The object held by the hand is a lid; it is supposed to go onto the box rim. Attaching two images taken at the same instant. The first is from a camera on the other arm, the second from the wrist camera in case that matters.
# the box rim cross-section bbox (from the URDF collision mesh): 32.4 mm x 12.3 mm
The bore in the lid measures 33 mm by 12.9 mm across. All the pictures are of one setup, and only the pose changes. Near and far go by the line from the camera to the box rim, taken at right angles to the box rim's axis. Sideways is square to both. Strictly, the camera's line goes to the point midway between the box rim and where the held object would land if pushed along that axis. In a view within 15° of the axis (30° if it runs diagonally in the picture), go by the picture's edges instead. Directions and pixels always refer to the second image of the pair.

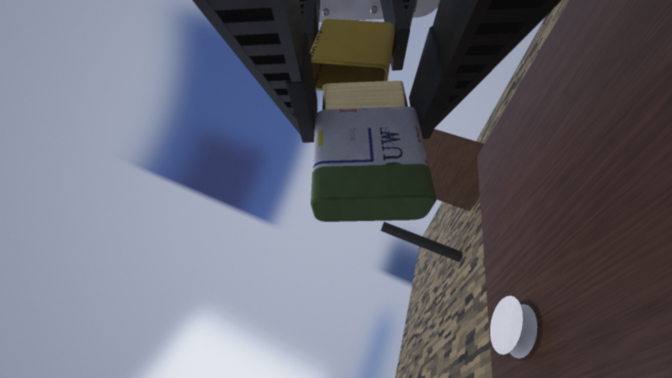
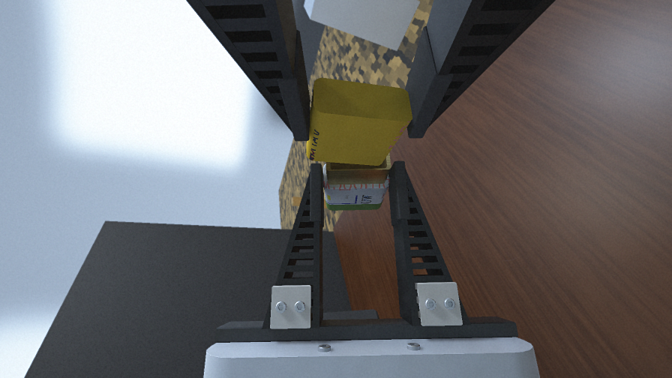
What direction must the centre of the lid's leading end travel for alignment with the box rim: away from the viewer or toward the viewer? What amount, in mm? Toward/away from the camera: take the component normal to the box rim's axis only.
away, 0.9 mm
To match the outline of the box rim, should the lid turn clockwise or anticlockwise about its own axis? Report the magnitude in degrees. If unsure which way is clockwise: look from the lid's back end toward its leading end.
0°
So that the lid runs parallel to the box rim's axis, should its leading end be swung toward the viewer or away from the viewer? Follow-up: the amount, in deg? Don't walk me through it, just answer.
away, 2°
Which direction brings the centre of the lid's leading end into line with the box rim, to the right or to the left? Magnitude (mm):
right, 6.5 mm

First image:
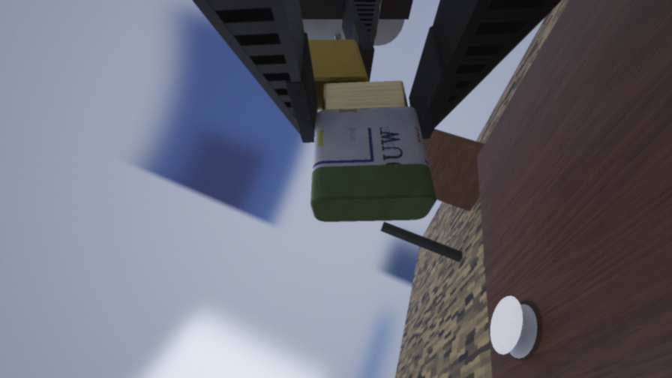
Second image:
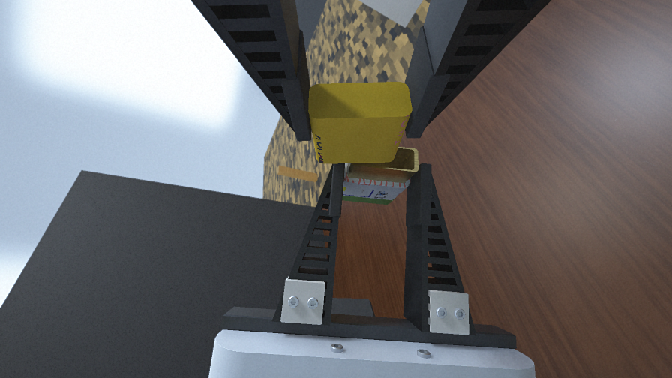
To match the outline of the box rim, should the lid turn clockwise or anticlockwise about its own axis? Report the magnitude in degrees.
clockwise, 5°
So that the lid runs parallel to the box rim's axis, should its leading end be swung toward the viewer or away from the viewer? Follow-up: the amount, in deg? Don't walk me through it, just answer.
away, 3°
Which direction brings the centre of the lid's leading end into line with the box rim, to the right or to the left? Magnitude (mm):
right, 14.5 mm

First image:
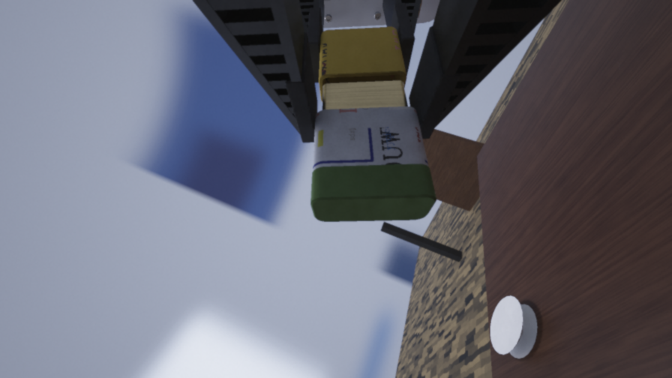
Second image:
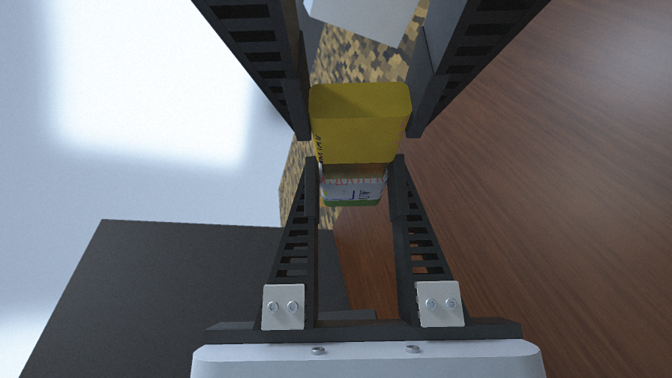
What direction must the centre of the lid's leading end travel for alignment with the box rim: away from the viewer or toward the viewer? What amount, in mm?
0.0 mm
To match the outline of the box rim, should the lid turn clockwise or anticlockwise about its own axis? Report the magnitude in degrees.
0°
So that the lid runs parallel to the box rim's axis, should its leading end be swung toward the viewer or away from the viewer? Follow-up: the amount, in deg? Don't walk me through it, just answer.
0°
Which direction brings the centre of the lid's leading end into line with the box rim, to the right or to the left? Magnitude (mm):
0.0 mm
